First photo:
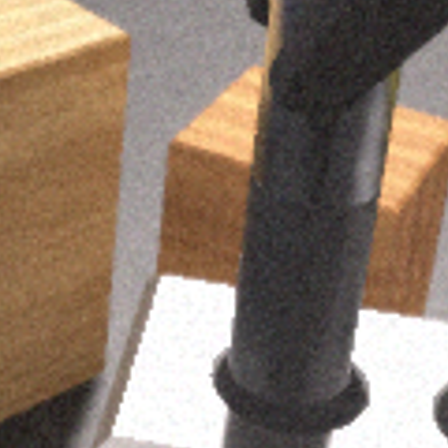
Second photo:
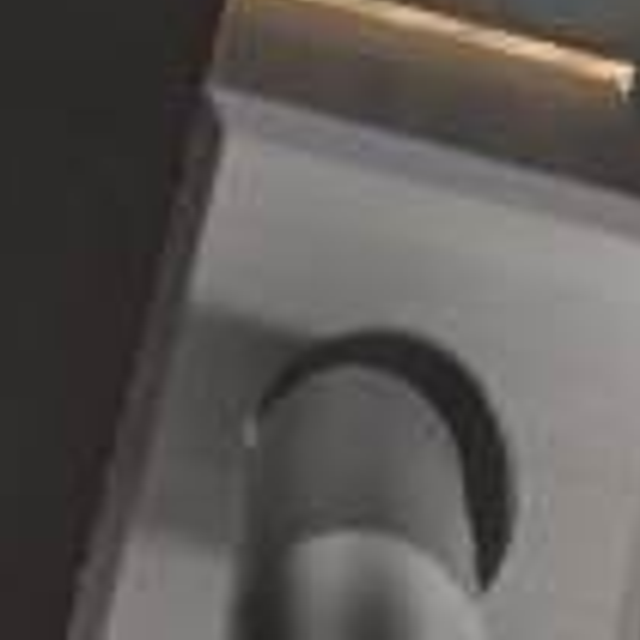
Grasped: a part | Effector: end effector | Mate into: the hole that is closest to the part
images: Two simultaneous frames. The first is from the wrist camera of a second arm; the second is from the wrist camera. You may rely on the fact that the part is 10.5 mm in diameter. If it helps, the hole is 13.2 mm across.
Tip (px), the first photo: x=287, y=369
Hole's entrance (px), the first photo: x=290, y=381
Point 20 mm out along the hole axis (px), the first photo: x=320, y=185
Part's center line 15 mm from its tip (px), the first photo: x=309, y=222
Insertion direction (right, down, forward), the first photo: [-0.05, 0.88, 0.47]
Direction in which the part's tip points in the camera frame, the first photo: [-0.05, 0.88, 0.47]
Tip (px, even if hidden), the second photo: x=353, y=485
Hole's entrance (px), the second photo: x=375, y=483
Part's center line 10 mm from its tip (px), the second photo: x=353, y=577
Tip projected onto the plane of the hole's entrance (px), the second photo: x=353, y=468
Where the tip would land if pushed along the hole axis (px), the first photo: x=284, y=389
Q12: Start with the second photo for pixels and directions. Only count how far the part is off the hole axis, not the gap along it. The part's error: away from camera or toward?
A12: Toward the camera.
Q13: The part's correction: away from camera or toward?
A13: Away from the camera.
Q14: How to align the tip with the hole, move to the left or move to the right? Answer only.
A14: Right
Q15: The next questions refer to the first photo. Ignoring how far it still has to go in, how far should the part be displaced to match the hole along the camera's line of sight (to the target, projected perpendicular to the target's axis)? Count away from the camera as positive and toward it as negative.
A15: +1.3 mm
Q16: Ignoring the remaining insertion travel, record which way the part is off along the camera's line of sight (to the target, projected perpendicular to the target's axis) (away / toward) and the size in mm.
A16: Toward, 1.3 mm
